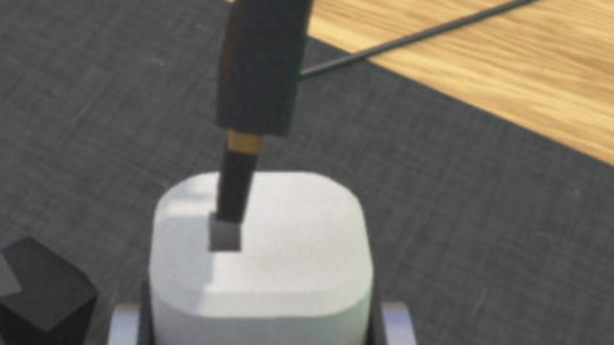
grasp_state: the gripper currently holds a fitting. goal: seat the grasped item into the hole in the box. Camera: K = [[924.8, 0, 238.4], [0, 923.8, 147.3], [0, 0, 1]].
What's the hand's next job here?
Tilt the fitting's back end 10 degrees left and 5 degrees toward the camera, pivoting on its tip. Shift the fitting 0.6 mm left and 5.9 mm away from the camera. Then push it straight in.
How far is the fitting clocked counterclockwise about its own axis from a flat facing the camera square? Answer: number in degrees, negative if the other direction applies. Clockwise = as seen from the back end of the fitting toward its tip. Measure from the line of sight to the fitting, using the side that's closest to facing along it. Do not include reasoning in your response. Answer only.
6
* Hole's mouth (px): [224, 230]
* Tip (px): [229, 205]
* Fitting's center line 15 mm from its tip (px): [252, 96]
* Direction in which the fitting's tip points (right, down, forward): [-0.17, 0.84, 0.51]
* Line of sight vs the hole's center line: 49 degrees
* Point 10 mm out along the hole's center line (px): [224, 169]
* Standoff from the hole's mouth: 9.1 mm
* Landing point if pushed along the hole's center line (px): [229, 261]
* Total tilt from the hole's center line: 11 degrees
